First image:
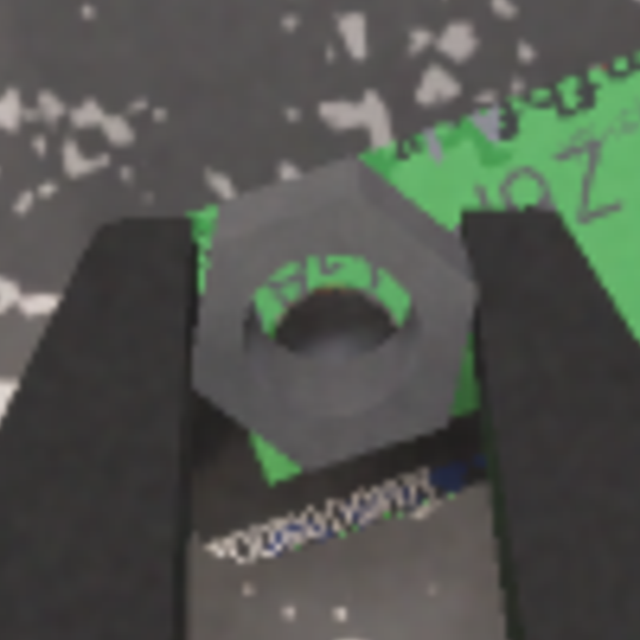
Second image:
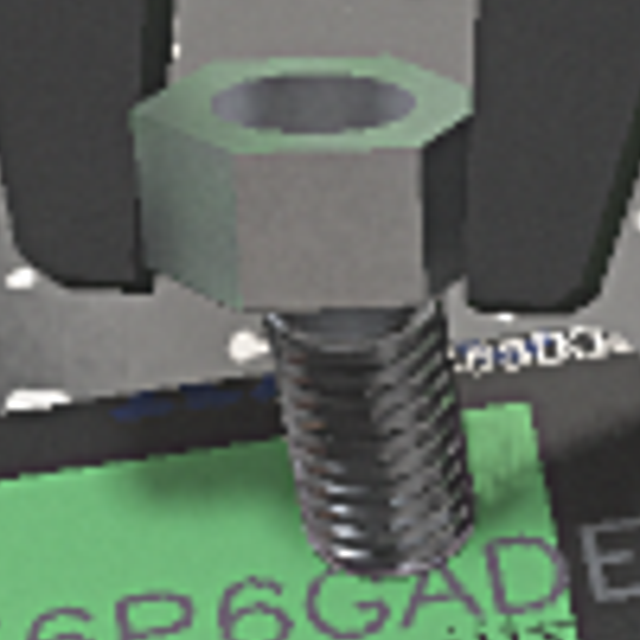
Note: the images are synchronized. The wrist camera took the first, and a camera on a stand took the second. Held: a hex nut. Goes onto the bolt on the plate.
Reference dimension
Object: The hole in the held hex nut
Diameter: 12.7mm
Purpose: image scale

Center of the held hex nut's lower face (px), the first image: (330, 287)
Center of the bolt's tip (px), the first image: (336, 354)
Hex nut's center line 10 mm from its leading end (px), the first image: (331, 336)
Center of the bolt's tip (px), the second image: (348, 282)
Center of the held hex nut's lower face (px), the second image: (322, 262)
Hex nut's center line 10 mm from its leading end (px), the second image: (313, 106)
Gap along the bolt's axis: 6.3 mm
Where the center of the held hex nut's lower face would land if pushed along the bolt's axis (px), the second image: (336, 339)
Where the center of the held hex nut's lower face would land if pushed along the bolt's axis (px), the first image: (330, 289)
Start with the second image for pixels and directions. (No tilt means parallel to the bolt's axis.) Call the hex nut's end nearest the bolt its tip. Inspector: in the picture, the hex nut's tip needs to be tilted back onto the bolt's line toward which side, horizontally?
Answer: Right
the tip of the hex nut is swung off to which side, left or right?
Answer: left
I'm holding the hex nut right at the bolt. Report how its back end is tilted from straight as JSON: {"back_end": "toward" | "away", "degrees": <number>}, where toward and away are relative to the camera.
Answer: {"back_end": "away", "degrees": 21}
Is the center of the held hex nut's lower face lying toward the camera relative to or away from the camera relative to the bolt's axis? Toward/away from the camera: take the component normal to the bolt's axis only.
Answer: Toward
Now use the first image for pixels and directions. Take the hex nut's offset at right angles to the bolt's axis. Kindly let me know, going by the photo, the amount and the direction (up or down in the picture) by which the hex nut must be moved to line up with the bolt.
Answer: Down, 5.4 mm
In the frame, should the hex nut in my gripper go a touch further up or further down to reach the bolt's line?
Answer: down
